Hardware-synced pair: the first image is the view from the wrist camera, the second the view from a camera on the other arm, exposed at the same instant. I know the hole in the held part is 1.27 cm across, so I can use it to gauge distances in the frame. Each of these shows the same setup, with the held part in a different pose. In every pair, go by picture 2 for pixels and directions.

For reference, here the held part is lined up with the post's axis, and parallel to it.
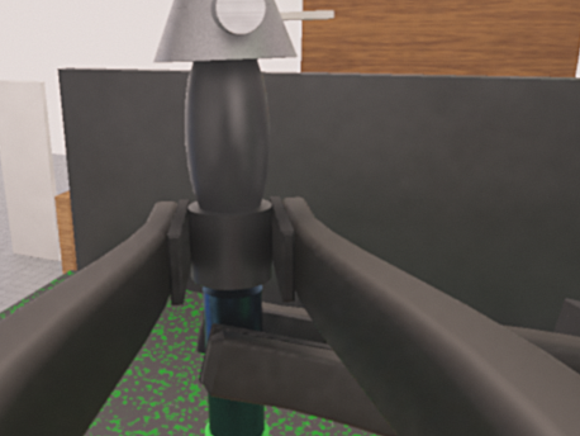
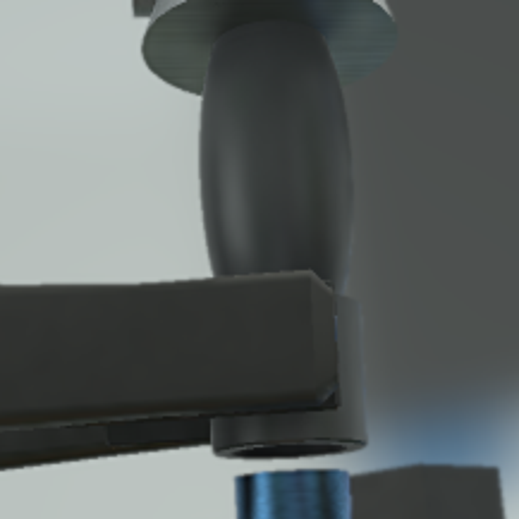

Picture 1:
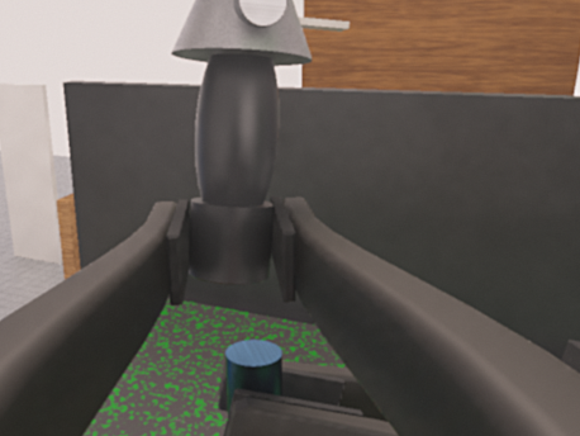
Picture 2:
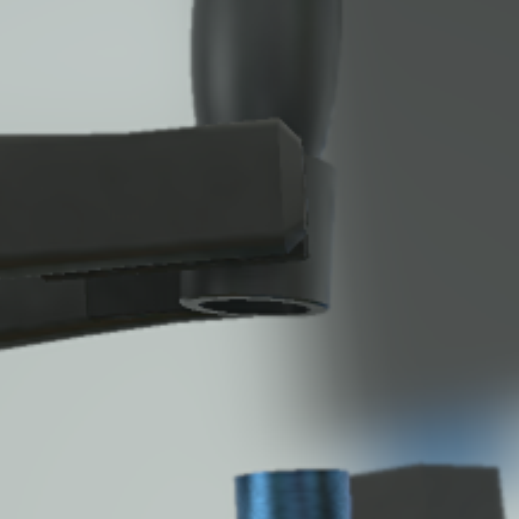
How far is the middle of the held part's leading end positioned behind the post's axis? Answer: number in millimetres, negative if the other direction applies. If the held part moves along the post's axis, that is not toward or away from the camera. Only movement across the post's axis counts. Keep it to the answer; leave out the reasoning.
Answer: 5
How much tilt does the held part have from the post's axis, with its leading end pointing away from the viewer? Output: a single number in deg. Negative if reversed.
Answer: 5.7
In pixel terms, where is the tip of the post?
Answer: (290, 474)
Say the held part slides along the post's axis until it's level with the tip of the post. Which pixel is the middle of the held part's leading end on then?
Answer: (263, 480)
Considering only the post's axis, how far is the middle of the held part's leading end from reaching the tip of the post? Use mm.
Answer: 20 mm

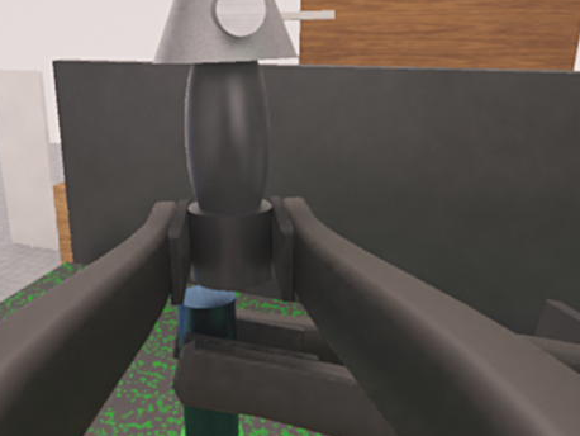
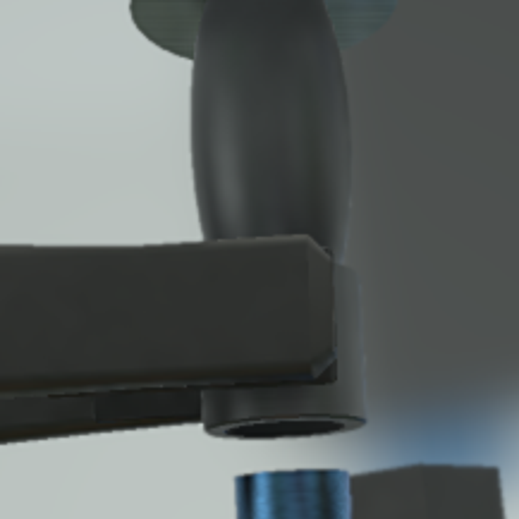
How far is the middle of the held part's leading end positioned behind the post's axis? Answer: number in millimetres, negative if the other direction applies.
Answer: -6
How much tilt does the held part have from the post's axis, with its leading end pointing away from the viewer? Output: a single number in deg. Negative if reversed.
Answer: 0.0
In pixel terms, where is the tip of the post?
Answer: (290, 474)
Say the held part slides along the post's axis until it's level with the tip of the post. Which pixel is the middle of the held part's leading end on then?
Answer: (287, 470)
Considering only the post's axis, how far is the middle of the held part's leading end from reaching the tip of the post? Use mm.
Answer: 4 mm

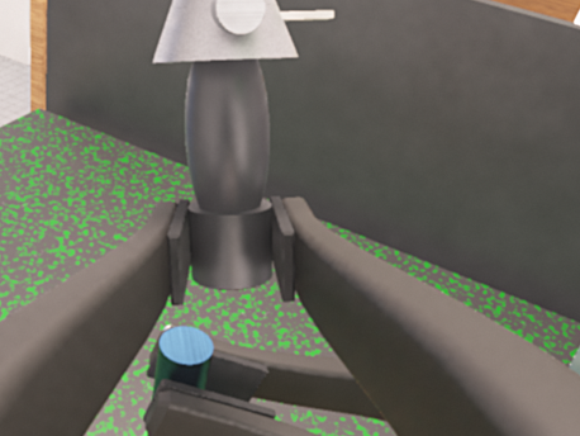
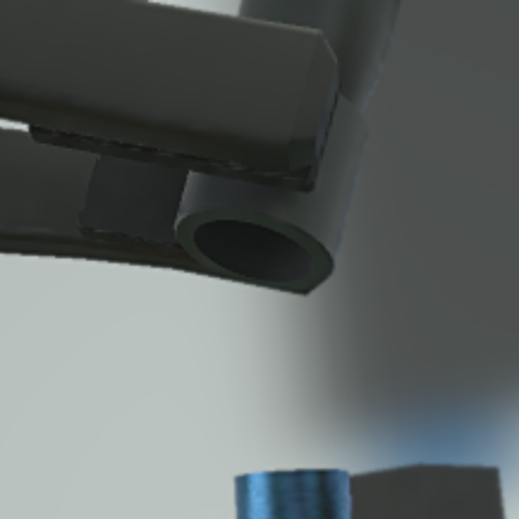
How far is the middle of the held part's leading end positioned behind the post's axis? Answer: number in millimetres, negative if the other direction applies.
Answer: -7
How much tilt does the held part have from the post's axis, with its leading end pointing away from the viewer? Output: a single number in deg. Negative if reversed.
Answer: -9.9
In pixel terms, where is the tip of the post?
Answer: (290, 474)
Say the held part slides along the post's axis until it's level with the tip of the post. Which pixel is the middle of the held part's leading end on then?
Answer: (264, 470)
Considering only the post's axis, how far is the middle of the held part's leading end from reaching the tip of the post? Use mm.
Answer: 22 mm

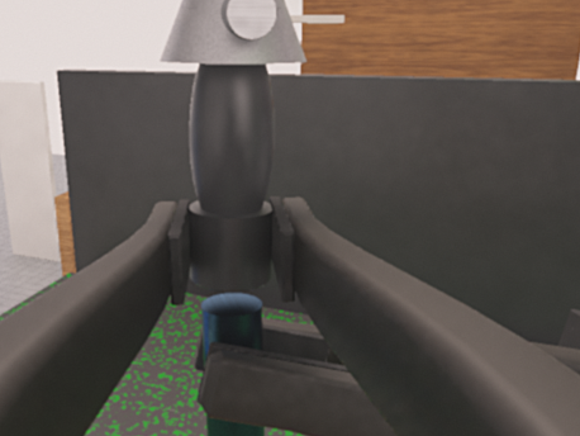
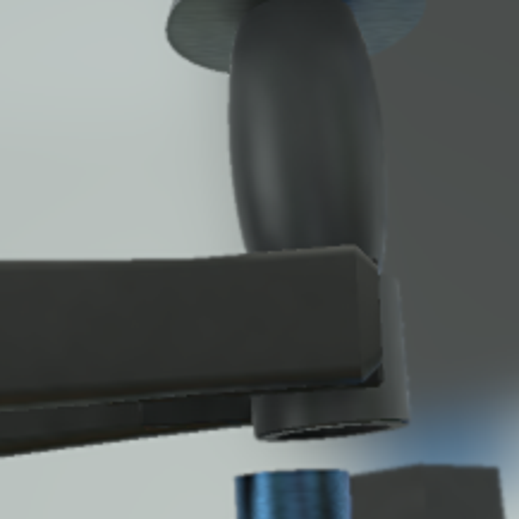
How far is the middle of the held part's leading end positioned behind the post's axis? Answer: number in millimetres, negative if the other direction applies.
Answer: 0
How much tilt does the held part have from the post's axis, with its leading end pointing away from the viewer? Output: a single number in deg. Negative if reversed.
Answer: 2.2
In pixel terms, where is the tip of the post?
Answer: (290, 474)
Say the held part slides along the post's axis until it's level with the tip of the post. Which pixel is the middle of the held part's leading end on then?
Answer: (334, 472)
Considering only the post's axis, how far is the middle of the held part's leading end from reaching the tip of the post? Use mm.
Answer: 4 mm

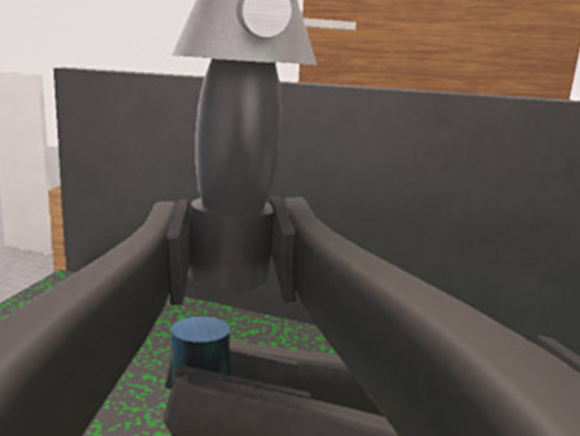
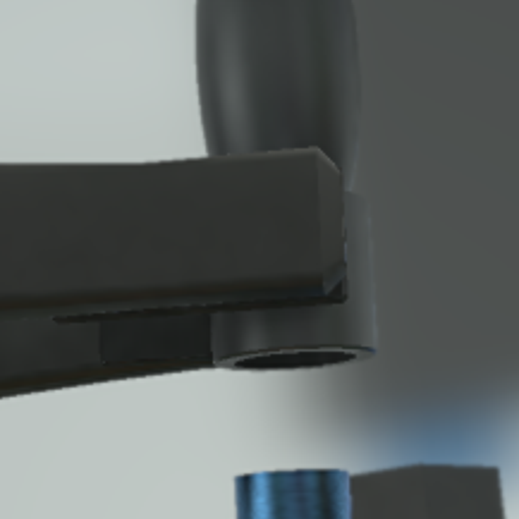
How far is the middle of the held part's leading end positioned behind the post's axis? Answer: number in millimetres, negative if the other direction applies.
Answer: -6
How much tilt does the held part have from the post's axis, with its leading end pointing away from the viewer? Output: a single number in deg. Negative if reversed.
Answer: 3.5
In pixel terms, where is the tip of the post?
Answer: (290, 474)
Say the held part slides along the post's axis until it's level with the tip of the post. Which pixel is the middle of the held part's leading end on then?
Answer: (300, 469)
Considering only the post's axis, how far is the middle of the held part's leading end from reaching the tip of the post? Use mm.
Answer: 11 mm
